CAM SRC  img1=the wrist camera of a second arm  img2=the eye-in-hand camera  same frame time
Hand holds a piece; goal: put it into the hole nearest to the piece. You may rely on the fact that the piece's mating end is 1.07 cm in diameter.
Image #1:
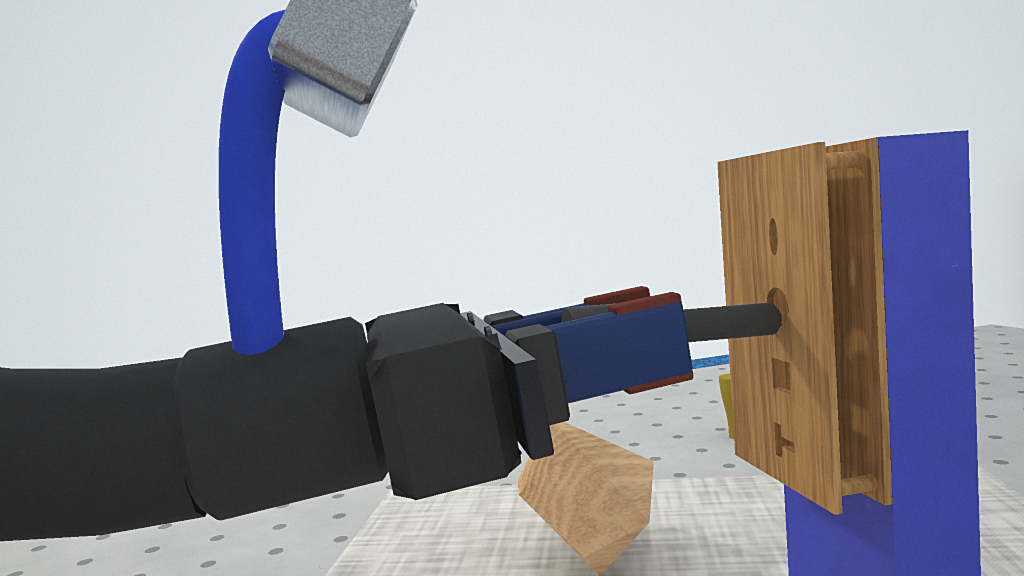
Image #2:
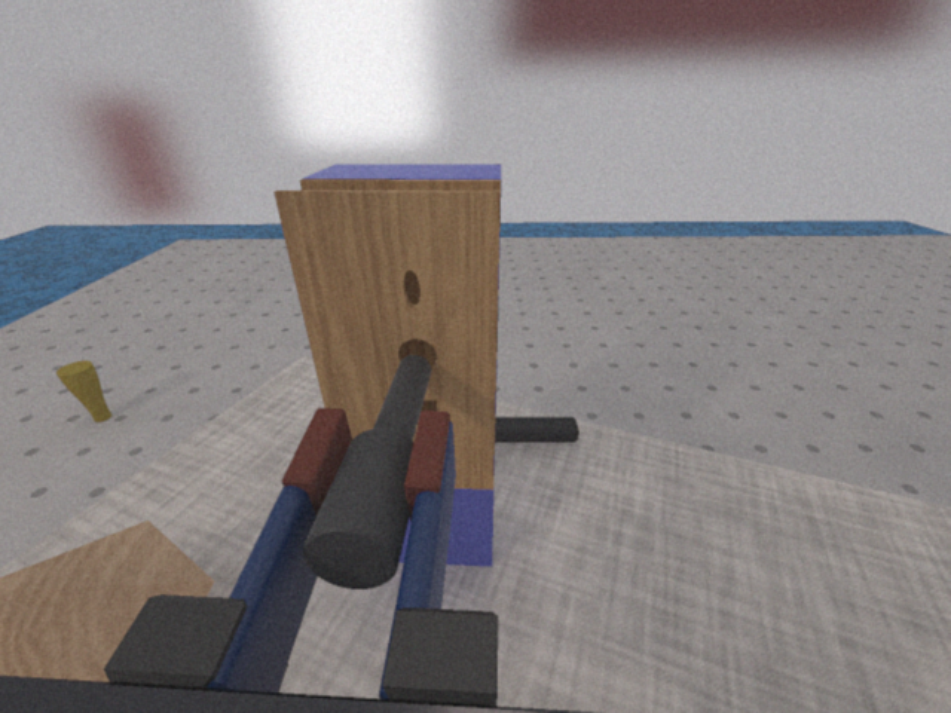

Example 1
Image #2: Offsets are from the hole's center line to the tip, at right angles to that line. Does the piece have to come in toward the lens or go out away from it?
in
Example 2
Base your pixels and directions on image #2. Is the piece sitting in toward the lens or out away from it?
out
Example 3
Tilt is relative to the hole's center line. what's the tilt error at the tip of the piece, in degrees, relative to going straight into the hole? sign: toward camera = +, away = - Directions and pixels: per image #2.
-2.0°
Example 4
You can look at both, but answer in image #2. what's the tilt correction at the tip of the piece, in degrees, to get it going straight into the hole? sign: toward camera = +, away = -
+2.0°
